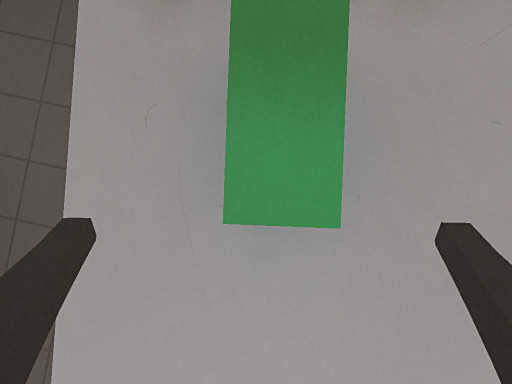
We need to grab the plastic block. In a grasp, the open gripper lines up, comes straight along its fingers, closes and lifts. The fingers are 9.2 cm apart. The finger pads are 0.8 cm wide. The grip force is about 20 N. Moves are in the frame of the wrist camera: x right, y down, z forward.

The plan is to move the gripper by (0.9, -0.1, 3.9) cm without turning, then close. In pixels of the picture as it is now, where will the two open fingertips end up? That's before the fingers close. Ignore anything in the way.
(162, 214) and (410, 217)

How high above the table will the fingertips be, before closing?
3.8 cm

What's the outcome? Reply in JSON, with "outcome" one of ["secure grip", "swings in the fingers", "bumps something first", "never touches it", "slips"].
{"outcome": "secure grip"}
